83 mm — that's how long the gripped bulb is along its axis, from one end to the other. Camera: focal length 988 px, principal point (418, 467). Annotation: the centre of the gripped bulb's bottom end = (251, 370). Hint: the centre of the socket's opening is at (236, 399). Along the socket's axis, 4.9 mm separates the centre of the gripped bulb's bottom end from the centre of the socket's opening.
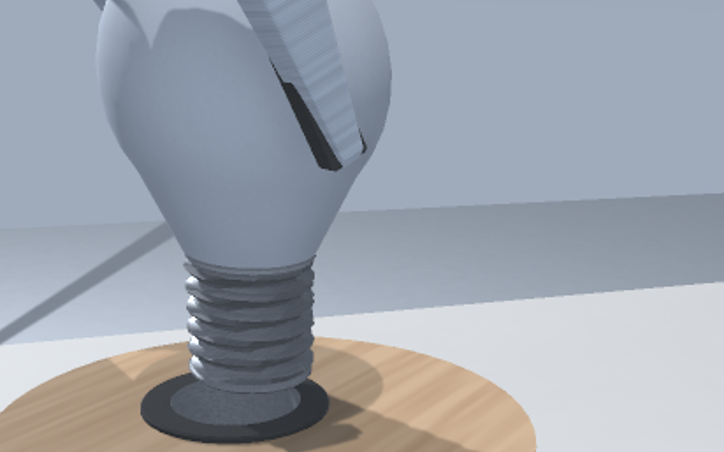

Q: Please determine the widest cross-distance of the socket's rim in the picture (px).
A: 130
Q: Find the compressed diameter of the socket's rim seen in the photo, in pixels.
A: 49
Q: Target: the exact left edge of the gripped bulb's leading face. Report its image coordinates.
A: (193, 370)
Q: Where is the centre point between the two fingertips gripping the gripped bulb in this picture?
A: (265, 142)
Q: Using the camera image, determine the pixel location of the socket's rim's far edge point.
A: (235, 375)
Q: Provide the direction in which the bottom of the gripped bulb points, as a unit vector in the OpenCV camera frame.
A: [-0.07, 0.87, 0.49]
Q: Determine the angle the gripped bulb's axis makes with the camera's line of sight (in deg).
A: 66.2
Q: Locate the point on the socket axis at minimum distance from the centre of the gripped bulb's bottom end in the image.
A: (235, 376)
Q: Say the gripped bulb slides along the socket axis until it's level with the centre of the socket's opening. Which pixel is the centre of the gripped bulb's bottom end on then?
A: (252, 392)
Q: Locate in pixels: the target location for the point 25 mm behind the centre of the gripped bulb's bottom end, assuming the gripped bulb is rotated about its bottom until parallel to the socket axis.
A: (246, 250)
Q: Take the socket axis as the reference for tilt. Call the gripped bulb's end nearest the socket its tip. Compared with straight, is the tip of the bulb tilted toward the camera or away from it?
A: The tip is tilted 3.0° away from the camera.
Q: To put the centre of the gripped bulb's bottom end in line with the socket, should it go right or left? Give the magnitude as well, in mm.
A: 3 mm left
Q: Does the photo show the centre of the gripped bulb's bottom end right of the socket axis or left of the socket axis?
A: Right
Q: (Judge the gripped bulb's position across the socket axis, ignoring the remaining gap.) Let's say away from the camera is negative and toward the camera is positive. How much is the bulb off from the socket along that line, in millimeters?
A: -3 mm
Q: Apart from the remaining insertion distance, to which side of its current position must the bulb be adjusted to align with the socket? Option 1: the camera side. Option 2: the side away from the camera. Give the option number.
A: 1
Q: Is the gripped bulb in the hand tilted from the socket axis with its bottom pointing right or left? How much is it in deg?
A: 1.4 degrees left
